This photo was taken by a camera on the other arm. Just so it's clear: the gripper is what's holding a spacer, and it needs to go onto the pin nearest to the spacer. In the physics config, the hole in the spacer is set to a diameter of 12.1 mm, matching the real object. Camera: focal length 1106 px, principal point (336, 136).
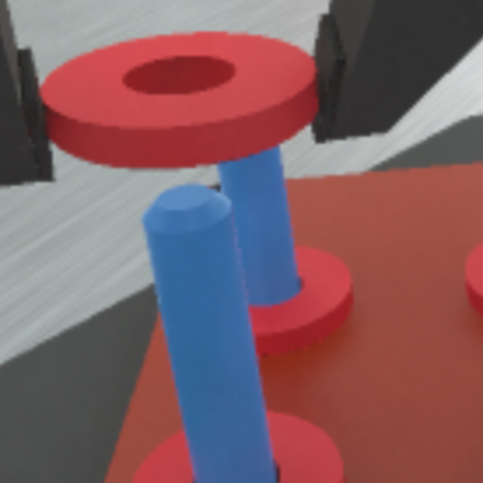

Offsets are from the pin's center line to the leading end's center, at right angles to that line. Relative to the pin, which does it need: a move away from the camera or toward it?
away

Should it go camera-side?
No.

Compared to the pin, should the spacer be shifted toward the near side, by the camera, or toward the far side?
Toward the far side, 8 mm.

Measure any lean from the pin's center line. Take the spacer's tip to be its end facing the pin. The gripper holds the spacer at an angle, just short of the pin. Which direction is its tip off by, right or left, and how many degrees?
Left, 4 degrees

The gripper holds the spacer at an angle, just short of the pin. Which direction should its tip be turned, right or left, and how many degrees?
Right, 4 degrees

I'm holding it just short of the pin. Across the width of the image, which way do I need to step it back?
To the left.

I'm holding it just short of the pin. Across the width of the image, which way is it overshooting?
To the right.

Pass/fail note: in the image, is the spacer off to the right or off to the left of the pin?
Off to the right
